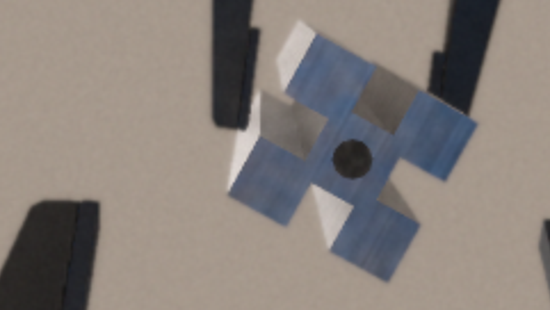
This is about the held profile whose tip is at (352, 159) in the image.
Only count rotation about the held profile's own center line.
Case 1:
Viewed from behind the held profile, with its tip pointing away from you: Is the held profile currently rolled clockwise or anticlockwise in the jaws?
anticlockwise

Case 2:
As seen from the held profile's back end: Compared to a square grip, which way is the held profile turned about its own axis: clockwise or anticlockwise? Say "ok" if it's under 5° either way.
anticlockwise

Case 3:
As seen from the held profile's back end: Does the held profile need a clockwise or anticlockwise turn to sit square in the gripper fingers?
clockwise
